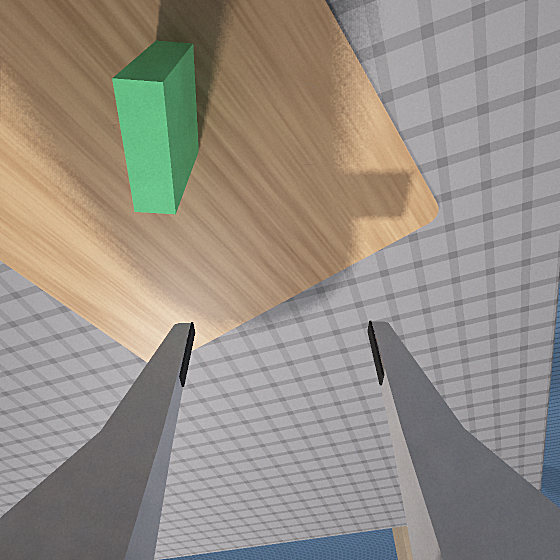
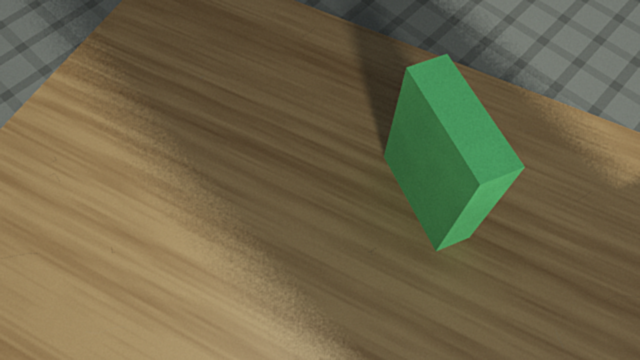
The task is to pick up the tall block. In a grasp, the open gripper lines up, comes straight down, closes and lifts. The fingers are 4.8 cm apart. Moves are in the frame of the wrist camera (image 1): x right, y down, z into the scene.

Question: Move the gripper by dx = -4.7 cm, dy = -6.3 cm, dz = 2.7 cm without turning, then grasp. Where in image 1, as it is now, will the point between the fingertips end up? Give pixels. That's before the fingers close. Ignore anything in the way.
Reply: (141, 134)

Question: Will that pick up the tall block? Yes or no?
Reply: No
